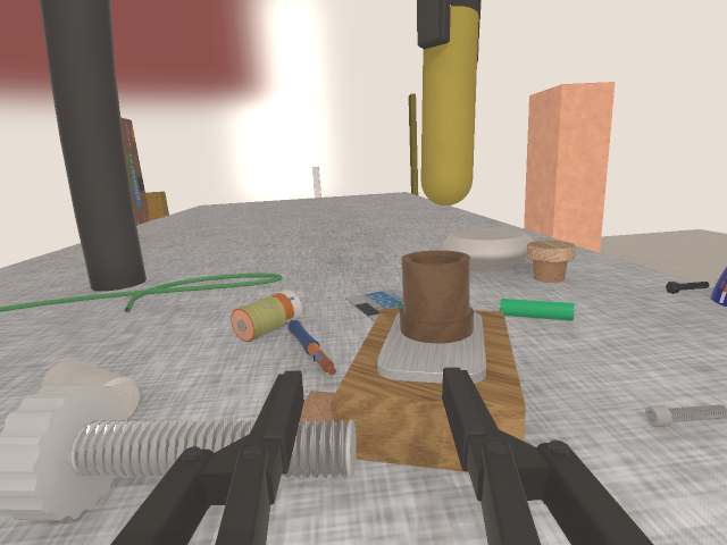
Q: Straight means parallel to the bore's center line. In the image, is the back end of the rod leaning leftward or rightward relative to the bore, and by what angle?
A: Rightward, 2°

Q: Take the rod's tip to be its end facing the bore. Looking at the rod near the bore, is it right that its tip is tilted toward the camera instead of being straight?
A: Yes

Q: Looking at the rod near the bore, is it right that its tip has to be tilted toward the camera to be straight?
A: No

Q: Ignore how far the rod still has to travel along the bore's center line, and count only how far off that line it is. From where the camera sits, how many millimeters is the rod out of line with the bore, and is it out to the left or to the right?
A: 5 mm, to the right

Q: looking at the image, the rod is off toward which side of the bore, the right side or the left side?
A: the right side
